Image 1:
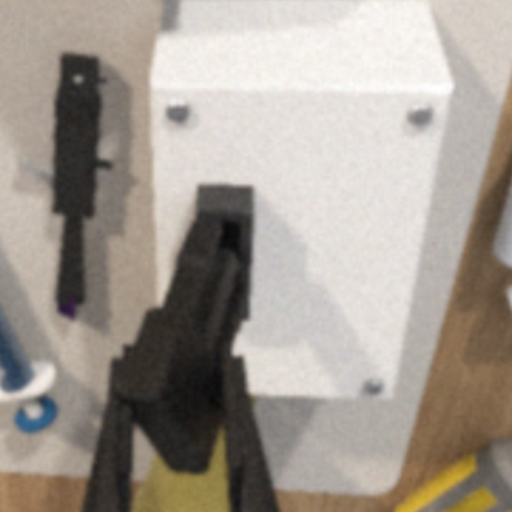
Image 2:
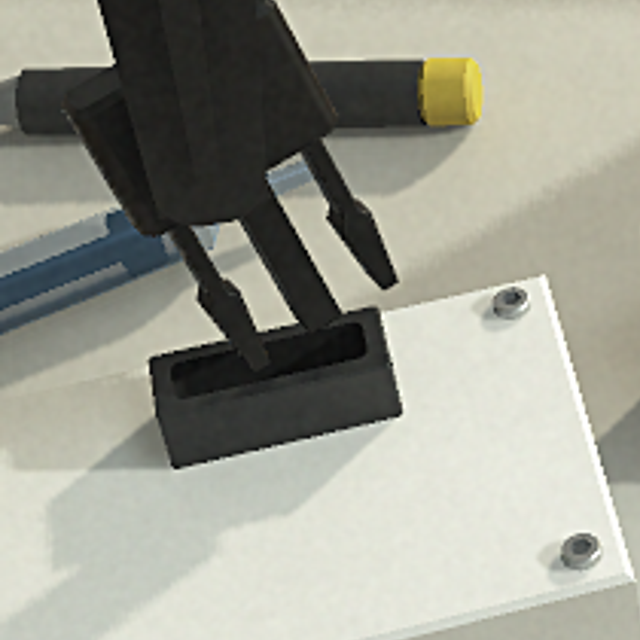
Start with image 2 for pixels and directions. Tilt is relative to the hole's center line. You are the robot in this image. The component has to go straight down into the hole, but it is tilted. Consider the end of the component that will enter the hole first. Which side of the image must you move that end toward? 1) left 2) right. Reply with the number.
1
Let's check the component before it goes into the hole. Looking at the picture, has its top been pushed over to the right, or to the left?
Left
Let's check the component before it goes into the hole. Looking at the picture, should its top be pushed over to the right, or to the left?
Right
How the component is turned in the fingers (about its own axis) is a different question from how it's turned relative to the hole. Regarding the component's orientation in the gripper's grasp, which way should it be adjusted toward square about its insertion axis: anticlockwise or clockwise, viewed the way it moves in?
Clockwise
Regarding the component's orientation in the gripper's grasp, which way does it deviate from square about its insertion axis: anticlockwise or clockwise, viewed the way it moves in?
Anticlockwise
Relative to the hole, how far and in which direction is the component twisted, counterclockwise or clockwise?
It's twisted 18° counterclockwise.
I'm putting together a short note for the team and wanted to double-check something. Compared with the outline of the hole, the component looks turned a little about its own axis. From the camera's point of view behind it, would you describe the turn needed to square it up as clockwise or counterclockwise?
Clockwise
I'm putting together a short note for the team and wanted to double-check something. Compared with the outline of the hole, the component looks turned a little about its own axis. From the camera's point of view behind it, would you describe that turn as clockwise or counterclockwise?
Counterclockwise
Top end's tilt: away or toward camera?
away
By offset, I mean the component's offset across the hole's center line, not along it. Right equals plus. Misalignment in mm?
7.6 mm
